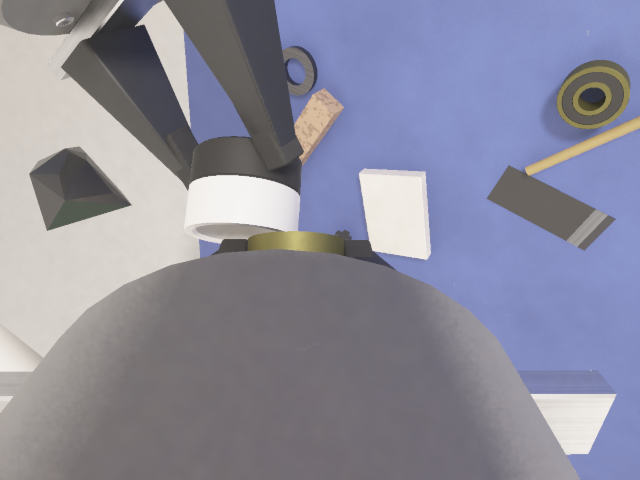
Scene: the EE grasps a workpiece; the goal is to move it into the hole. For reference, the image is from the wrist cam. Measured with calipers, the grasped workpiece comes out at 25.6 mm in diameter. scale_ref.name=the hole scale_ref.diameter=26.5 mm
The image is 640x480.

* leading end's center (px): (296, 241)
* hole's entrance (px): (241, 236)
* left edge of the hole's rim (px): (195, 232)
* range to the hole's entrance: 12.5 cm
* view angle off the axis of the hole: 78 degrees
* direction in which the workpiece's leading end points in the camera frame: [0.00, -0.98, 0.19]
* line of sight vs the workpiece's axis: 79 degrees
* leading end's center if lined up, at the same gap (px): (241, 244)
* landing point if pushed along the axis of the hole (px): (296, 232)
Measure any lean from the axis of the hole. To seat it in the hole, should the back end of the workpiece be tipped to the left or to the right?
left
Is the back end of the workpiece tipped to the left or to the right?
right
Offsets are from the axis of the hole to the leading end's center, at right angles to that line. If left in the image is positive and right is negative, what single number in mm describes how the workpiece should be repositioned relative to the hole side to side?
+15.1 mm
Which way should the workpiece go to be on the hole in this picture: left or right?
left
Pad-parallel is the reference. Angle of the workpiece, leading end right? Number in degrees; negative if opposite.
0
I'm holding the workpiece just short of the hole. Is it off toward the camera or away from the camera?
It's off toward the camera.
